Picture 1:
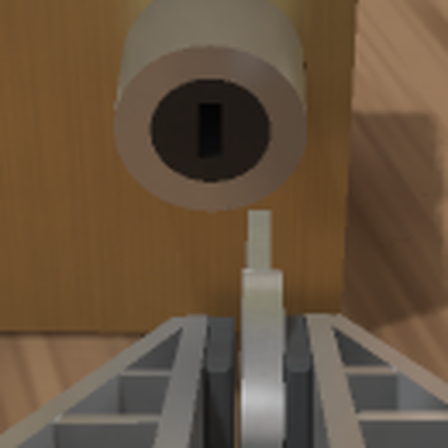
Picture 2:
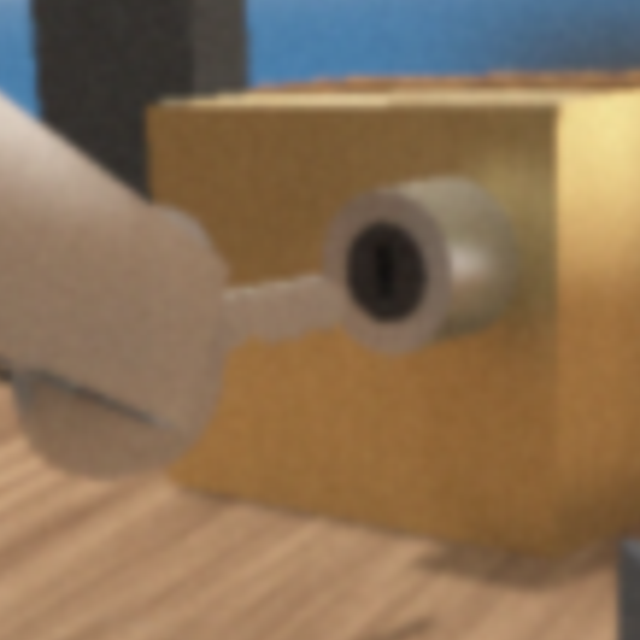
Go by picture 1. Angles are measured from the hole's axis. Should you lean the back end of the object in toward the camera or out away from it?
away
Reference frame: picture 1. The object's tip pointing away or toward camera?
away
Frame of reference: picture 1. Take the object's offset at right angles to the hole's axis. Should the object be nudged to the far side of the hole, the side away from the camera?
No
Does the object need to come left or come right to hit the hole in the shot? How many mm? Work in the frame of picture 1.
Left, 4.7 mm
